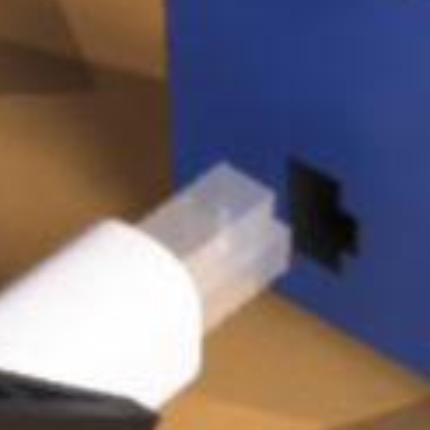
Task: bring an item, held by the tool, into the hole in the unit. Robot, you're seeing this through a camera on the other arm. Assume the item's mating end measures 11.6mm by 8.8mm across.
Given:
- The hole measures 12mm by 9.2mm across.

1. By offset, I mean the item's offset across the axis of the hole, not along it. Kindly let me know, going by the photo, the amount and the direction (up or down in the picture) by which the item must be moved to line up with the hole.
Down, 3.5 mm
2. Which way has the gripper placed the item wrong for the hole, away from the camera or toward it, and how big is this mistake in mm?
Toward the camera, 2.4 mm.
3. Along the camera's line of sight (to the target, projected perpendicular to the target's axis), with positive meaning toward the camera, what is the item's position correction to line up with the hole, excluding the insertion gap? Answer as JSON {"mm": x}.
{"mm": -2.4}
